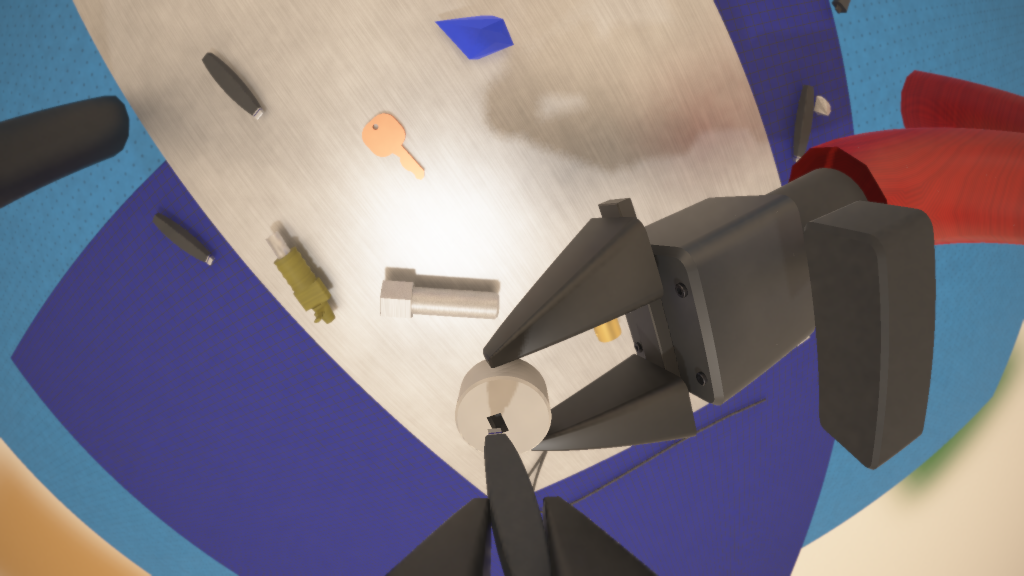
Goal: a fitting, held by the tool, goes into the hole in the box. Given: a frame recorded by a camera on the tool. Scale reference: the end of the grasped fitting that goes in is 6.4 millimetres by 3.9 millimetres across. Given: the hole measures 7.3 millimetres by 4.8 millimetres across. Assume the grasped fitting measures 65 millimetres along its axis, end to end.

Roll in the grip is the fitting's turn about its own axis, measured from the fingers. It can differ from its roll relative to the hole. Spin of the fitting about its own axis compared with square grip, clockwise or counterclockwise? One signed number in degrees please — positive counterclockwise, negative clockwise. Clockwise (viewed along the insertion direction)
1

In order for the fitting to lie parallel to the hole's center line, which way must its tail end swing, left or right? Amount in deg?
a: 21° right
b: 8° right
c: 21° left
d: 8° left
d

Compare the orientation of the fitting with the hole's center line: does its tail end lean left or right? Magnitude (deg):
8° right

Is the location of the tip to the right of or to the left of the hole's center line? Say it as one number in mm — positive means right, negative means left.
-0.9

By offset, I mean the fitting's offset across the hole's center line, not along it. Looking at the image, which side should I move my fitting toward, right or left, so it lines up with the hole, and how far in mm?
Right, 0.9 mm

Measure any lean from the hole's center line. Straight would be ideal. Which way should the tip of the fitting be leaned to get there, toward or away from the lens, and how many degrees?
Toward the lens, 5°

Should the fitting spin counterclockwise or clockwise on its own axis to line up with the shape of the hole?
counterclockwise

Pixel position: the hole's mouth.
(497, 424)

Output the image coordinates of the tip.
(494, 436)

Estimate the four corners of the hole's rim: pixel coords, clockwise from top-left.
(486, 417), (500, 412), (509, 430), (495, 435)

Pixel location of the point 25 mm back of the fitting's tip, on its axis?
(505, 482)

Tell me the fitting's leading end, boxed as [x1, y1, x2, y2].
[488, 427, 500, 444]

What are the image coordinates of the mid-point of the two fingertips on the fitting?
(516, 512)

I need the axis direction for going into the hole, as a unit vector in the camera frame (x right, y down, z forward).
[-0.01, -0.25, 0.97]

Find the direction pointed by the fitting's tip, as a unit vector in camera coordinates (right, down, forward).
[-0.15, -0.16, 0.98]

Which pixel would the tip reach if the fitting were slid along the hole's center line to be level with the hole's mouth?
(495, 424)
